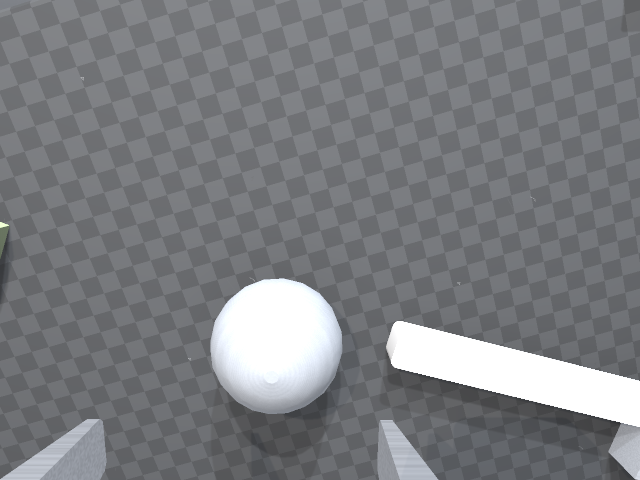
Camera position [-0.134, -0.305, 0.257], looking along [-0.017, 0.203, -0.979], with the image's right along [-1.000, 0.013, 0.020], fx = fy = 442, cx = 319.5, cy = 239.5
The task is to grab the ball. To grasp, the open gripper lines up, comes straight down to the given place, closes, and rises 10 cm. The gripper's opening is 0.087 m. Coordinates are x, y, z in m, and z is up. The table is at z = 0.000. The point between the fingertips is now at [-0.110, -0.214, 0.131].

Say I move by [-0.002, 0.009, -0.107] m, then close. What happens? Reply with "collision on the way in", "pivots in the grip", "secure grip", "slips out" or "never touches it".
secure grip
